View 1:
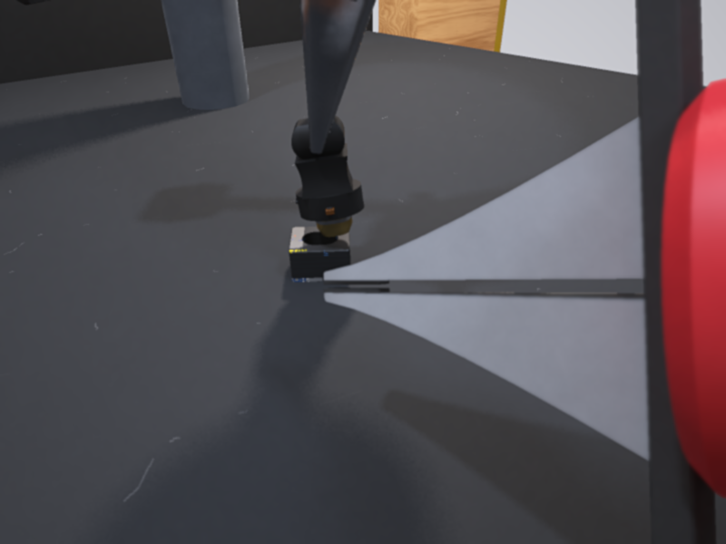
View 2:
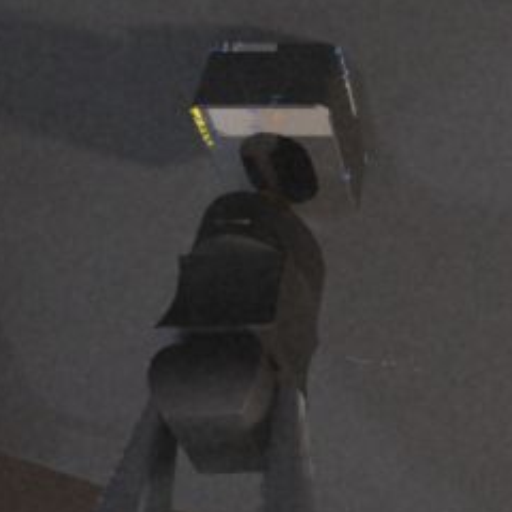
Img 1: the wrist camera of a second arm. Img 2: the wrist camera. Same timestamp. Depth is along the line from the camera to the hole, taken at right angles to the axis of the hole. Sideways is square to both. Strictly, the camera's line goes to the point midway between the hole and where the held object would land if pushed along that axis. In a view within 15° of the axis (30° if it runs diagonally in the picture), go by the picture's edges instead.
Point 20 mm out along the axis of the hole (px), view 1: (317, 199)
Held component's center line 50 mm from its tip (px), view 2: (221, 435)

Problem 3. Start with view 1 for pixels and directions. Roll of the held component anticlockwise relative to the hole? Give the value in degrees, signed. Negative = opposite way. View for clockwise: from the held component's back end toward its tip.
0
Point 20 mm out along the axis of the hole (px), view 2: (260, 252)
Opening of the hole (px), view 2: (279, 169)
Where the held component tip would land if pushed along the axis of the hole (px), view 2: (277, 200)

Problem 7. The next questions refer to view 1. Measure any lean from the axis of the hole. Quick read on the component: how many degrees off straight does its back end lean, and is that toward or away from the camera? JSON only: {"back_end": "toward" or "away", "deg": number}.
{"back_end": "away", "deg": 3}

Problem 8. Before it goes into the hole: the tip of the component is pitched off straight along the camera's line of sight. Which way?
Toward the lens
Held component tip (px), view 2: (273, 218)
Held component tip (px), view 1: (336, 231)
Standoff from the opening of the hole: 4.7 mm

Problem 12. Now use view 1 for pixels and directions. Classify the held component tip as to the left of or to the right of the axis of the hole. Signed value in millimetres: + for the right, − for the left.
7.7

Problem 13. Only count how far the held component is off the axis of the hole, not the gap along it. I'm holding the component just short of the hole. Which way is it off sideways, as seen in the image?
Right.

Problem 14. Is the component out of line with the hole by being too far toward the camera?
Yes
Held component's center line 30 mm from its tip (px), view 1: (324, 170)
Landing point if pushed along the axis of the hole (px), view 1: (336, 240)

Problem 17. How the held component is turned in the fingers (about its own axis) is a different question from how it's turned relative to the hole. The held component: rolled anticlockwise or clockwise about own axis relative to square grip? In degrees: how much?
0°

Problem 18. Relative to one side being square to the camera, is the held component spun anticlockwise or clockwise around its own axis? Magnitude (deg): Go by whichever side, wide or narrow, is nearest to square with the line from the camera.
Clockwise, 5°
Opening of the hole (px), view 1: (320, 238)
